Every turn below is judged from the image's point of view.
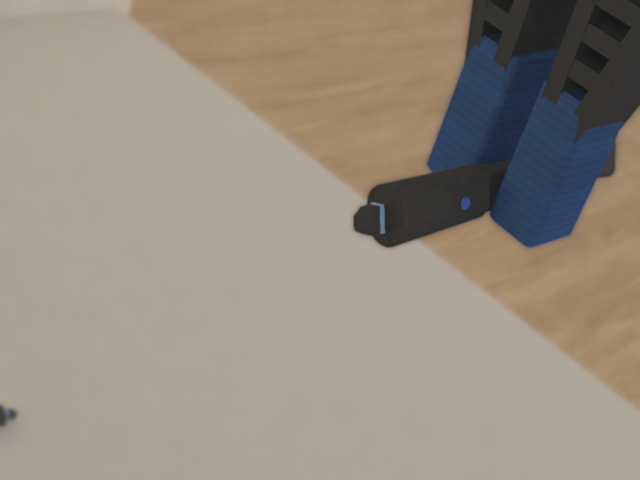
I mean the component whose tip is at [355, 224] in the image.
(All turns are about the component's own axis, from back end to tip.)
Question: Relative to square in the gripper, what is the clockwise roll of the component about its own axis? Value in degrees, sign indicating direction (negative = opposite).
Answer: -25

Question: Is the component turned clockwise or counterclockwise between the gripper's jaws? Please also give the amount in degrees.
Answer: Counterclockwise, 25°
